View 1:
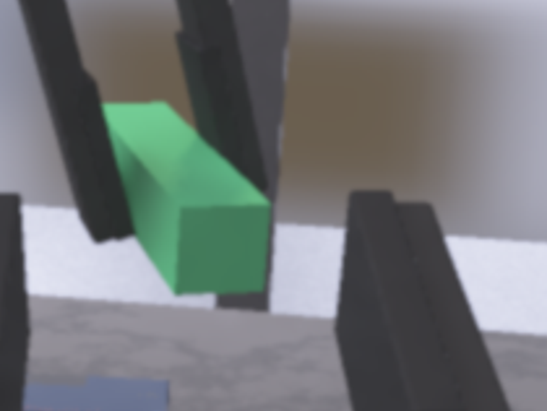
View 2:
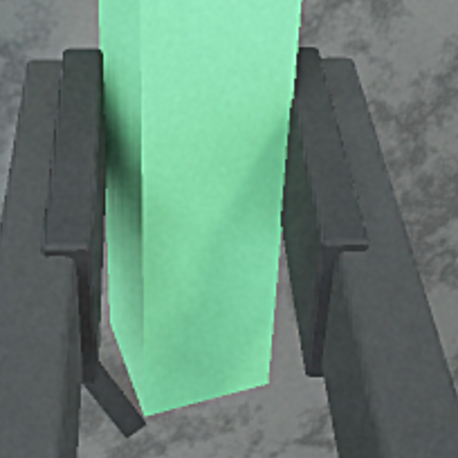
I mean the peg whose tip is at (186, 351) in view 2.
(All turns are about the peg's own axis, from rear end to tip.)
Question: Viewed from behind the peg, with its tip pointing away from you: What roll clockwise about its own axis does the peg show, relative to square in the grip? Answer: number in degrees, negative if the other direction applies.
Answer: -16

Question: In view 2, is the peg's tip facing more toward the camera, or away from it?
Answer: Away

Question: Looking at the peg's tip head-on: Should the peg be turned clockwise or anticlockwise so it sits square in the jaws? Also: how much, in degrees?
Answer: Anticlockwise, 16°
